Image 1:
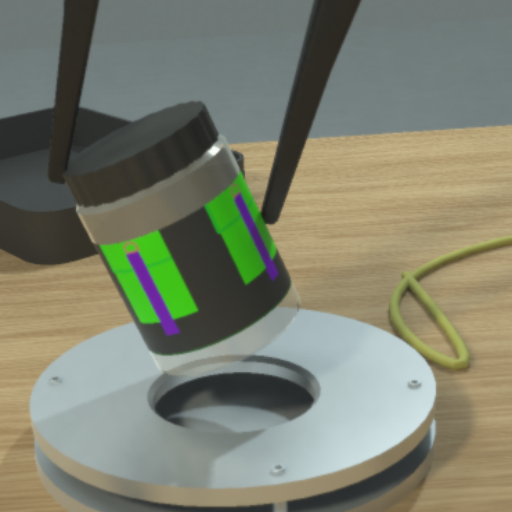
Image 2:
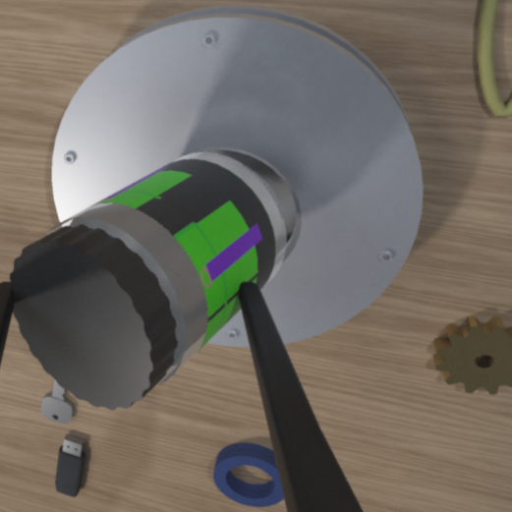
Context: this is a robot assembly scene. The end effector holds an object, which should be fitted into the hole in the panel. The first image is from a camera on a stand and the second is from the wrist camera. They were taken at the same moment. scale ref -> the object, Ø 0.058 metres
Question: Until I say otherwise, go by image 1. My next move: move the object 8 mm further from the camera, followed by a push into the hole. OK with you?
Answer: No. That move goes the wrong way. Swing the object's rear end 22° to the right, pivoting on its leading end. Shift the object 8 mm nearer to the camera. Then guide it straight in.
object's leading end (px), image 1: (230, 335)
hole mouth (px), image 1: (233, 391)
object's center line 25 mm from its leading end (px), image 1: (201, 277)
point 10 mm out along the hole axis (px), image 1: (232, 366)
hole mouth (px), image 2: (222, 218)
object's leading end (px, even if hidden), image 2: (217, 223)
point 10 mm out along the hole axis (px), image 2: (218, 230)
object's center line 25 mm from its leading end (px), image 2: (181, 249)
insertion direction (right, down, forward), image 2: [0.27, -0.49, 0.83]
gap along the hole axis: 19 mm
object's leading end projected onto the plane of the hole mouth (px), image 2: (224, 200)
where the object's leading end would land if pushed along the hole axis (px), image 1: (232, 381)
